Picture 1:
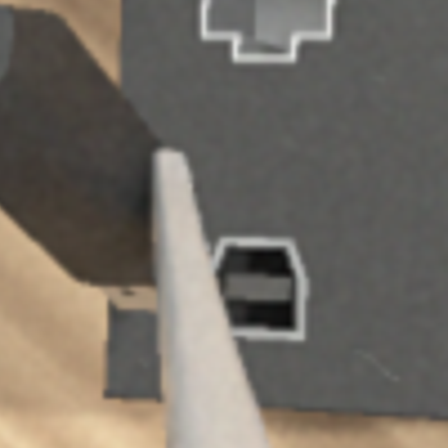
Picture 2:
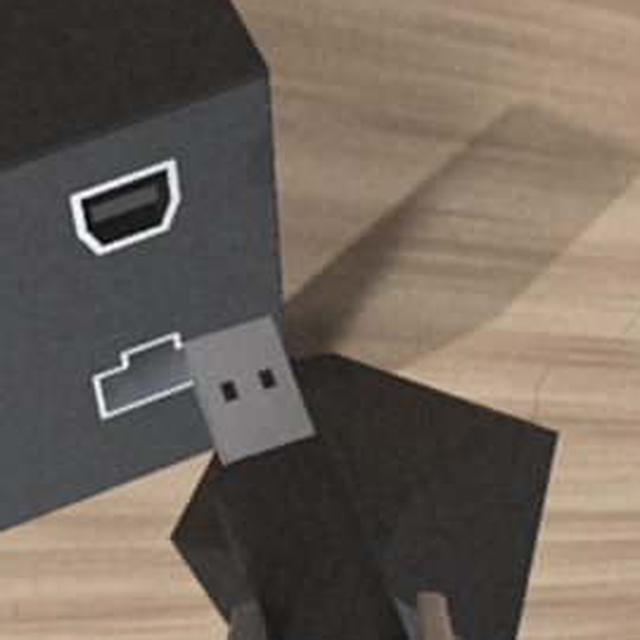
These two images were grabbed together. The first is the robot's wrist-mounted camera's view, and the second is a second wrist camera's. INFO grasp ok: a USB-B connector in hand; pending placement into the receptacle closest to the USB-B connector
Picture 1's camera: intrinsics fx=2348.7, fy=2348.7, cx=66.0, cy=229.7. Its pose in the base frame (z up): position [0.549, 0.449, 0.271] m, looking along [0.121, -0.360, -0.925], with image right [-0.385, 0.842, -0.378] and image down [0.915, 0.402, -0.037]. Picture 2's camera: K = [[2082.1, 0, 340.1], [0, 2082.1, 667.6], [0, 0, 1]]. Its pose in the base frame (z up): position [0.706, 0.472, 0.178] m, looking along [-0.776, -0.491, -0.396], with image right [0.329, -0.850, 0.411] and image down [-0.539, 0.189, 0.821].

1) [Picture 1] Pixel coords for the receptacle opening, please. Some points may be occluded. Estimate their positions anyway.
[254, 287]
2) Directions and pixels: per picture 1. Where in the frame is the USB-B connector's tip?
[169, 271]
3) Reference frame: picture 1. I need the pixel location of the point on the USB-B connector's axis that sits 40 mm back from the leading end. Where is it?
[27, 114]
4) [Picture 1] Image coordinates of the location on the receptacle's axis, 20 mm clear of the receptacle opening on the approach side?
[184, 284]
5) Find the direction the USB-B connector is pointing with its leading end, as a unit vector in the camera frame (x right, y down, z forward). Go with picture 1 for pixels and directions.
[0.30, 0.30, 0.91]
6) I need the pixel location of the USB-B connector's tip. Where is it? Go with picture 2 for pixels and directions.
[225, 340]
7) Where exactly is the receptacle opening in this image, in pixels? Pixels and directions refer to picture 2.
[127, 210]
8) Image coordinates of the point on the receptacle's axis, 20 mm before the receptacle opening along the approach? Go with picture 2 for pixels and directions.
[212, 376]
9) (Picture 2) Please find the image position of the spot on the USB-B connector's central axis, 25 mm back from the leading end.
[321, 597]
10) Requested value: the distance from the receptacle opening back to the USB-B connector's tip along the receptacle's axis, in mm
16.3 mm
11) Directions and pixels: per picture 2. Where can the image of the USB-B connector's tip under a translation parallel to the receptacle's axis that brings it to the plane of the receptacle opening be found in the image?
[157, 207]
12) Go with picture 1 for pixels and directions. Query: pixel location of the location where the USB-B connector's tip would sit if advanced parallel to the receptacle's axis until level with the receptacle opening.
[227, 275]
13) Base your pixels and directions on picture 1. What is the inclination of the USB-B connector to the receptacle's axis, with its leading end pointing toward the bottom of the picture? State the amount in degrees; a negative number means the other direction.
16
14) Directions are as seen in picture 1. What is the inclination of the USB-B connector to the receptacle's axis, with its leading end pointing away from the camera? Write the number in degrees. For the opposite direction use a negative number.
3
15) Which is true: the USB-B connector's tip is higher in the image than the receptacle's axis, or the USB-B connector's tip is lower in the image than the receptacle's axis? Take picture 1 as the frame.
Higher
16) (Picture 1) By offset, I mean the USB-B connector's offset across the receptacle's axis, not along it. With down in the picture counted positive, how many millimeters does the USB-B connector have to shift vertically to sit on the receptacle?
1.1 mm
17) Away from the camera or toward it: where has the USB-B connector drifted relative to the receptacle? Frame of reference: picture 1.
Away from it
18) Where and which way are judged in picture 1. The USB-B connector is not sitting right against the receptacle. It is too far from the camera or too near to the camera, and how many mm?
Too far from the camera, by 2.8 mm.
